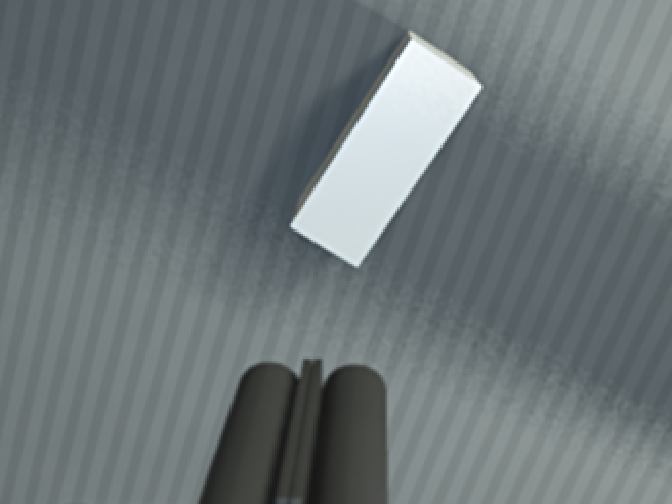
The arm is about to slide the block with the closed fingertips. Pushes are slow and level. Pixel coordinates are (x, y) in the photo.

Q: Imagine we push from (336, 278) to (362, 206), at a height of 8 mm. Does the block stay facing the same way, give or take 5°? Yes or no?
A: Yes
